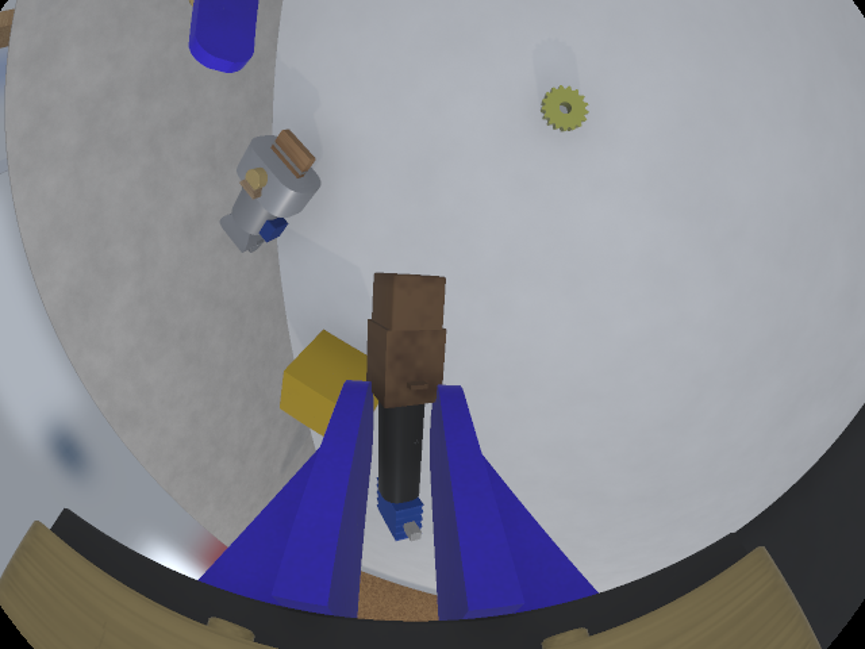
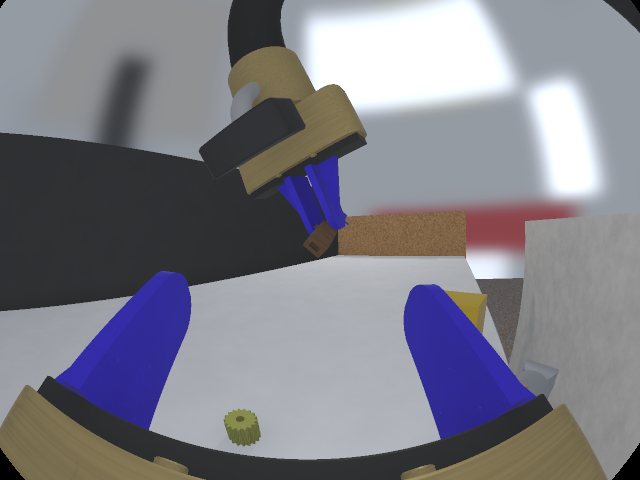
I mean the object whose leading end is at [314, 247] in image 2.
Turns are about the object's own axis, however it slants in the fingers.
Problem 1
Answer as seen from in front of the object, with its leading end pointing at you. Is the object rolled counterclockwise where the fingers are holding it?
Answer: Yes

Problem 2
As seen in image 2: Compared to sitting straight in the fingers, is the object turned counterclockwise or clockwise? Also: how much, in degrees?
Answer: Counterclockwise, 22°

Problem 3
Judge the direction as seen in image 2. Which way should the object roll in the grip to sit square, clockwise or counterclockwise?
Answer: Clockwise

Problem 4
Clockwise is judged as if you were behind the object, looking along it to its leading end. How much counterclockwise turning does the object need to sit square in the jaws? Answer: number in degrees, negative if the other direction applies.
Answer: 22
